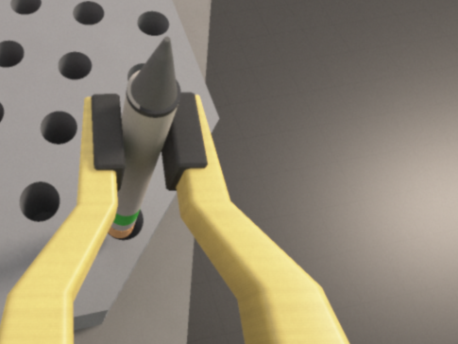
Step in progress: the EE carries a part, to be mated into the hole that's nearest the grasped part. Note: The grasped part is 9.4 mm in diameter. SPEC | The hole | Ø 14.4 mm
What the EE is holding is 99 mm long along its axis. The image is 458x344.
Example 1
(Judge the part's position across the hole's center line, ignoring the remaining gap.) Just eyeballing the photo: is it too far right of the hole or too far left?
It's too far left.
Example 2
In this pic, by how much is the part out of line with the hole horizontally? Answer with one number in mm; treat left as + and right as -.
+0.8 mm
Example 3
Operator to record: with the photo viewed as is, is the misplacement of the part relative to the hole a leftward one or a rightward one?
Leftward
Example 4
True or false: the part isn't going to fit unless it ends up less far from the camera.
False
